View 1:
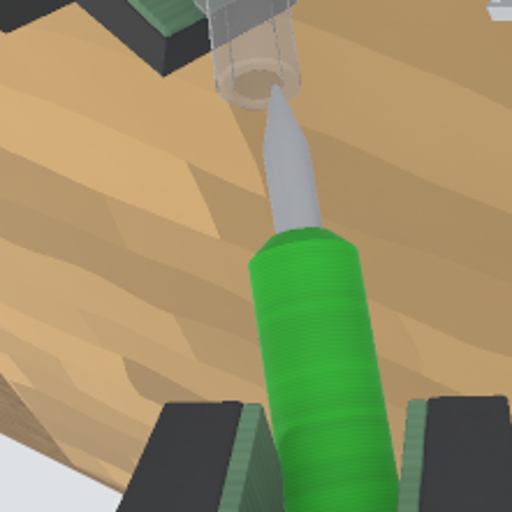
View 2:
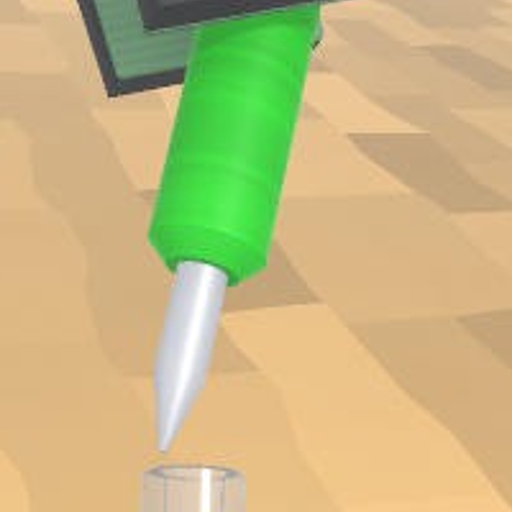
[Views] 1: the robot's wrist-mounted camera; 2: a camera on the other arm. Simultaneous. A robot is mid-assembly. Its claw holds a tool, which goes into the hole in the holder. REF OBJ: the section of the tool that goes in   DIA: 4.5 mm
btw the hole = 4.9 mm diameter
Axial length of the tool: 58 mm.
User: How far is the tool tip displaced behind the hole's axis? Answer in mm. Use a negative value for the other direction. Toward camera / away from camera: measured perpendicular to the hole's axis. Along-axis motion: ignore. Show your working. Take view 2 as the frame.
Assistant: View 2: leading end at (162, 451), hole at (194, 472)
View 1: leading end at (275, 86), hole at (259, 87)
Let g be the gap along the axis, d the offset away from view 2's camera, and s the offset to the right in view 2
s ≈ -2.7 mm
In view 2 it looks 1.7 mm out along the axis: 0.99 g - 0.17 d = 1.7
In view 1 it looks 1.6 mm across the axis (right is positive): 1.0 d - 0.03 s = 1.6
Solving: g = 2.0 mm, d = 1.5 mm
Answer: 1.5

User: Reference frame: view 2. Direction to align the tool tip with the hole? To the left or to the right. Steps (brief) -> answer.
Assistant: Leading end at (162, 451), hole at (194, 472)
Gap along the axis ≈ 2.0 mm
Pushed straight in, it lands at (161, 474)
Its miss has a component of 32.6 px to the left
Scale that way ≈ 12.15 px/mm
Offset = 32.6 / 12.15 = 2.7 mm
Answer: right

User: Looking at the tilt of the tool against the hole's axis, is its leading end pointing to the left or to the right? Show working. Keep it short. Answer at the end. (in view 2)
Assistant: Leading end at (162, 451)
30 mm back along its center line: (234, 130)
If it were straight, that would be at (172, 115)
The difference has a component of 62.8 px to the right
At about 11.49 px/mm, that's 62.8 / 11.49 = 5.5 mm
Its back end leans asin(5.5 / 30) = 11° that way, so its leading end points to the left
Answer: left

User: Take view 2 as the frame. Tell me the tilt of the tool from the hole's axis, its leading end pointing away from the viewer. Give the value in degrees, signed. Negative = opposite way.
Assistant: -2

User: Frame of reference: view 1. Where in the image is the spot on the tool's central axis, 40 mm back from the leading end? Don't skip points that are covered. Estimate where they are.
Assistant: (340, 482)

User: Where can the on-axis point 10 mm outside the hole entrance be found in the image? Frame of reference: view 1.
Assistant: (270, 169)

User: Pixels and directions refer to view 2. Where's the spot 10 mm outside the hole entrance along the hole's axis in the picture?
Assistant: (197, 356)

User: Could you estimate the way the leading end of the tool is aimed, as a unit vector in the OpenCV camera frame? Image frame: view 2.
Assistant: [-0.17, 0.96, -0.20]

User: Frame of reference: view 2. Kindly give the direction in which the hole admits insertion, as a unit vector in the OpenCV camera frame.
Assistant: [0.00, 0.99, -0.14]

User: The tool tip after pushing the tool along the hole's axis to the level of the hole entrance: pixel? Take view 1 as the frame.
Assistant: (273, 69)

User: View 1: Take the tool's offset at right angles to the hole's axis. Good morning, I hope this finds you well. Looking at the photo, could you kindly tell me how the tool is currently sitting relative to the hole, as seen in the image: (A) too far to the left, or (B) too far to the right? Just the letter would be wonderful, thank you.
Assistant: B

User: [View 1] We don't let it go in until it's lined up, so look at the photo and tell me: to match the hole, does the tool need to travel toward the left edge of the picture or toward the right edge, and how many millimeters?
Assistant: Toward the left edge, 1.6 mm

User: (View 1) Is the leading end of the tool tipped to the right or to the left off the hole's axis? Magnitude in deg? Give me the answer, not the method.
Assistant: left, 1°
